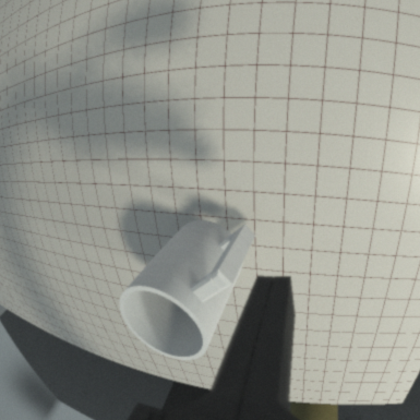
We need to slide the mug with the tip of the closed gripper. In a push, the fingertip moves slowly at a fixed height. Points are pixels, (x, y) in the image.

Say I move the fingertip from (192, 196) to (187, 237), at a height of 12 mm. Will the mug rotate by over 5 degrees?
Yes.
